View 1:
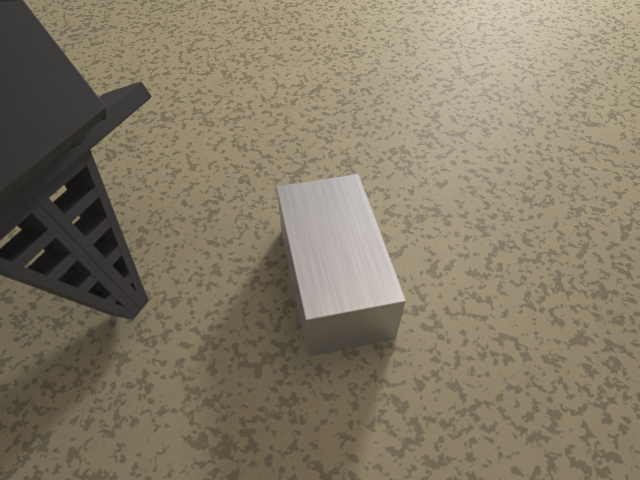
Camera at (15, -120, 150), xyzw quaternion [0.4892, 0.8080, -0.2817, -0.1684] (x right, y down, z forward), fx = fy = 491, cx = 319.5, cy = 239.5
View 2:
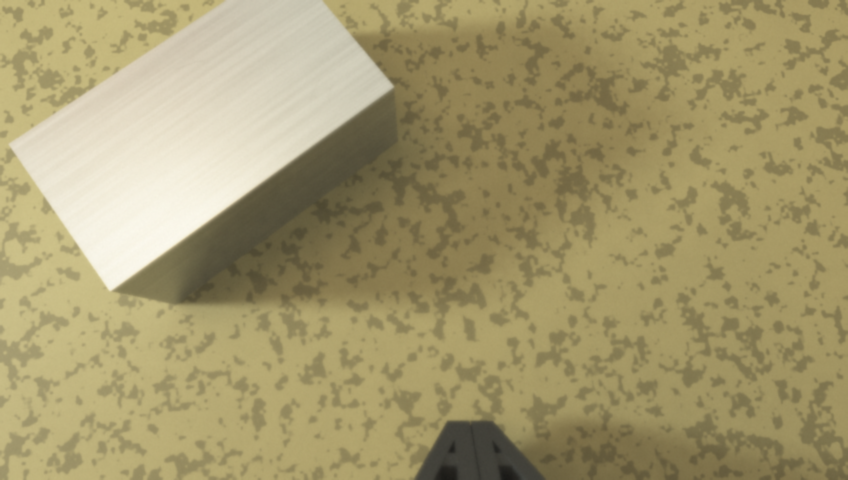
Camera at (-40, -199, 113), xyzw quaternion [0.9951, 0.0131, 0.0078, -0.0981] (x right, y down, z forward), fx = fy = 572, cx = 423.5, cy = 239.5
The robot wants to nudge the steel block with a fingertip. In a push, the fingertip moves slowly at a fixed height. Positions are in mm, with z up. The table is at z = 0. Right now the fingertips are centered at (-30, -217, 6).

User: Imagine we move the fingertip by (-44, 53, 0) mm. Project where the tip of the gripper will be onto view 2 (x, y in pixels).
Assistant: (246, 164)

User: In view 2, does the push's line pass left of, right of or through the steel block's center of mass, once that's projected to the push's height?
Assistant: Through it

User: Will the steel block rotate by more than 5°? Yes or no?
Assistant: No
